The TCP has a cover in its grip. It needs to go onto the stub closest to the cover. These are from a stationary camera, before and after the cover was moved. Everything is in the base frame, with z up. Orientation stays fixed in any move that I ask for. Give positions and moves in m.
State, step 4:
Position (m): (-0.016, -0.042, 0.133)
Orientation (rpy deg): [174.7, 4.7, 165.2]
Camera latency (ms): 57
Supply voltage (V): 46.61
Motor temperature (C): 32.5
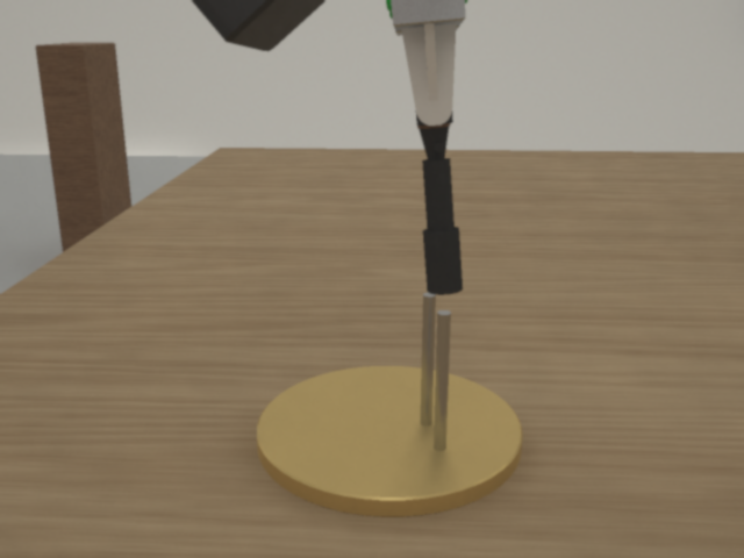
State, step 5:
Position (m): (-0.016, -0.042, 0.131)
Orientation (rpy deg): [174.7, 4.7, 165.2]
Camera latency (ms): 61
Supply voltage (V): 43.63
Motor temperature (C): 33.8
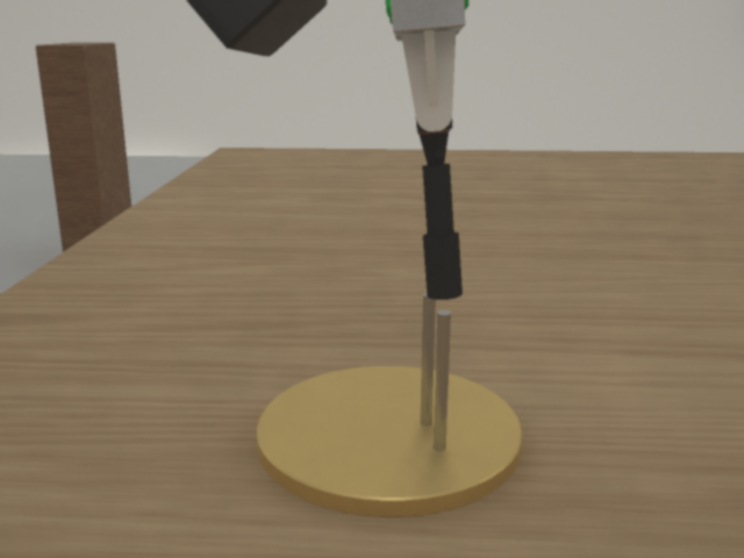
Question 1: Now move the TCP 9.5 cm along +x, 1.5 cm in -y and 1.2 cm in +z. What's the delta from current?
(0.095, -0.015, 0.012)

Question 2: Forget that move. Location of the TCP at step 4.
(-0.016, -0.042, 0.133)
